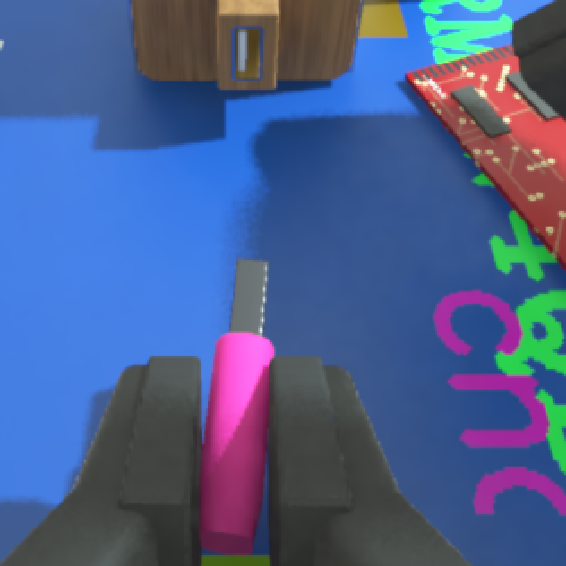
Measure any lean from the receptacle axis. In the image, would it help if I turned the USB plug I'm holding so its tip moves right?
No

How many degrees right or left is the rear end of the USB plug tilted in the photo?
6° left.

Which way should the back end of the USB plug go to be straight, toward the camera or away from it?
Toward the camera, by 4°.

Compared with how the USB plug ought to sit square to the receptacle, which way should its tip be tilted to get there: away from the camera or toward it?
Away from the camera

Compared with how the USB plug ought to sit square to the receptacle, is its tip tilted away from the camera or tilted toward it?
Toward it
